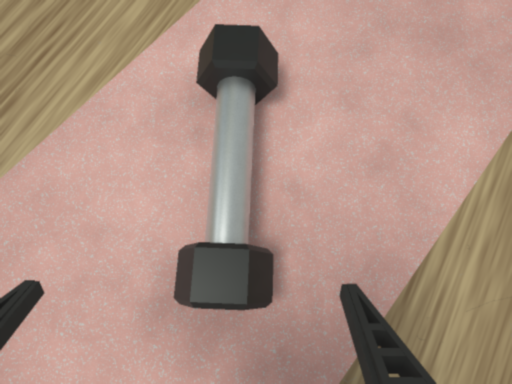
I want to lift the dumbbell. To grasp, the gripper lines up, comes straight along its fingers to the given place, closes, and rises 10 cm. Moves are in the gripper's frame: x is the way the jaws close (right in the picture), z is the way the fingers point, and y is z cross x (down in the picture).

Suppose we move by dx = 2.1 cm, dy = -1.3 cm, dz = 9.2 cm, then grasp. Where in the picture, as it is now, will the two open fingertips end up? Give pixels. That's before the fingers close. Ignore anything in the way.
[171, 146] and [343, 148]

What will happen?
It slips out of the fingers as they lift.
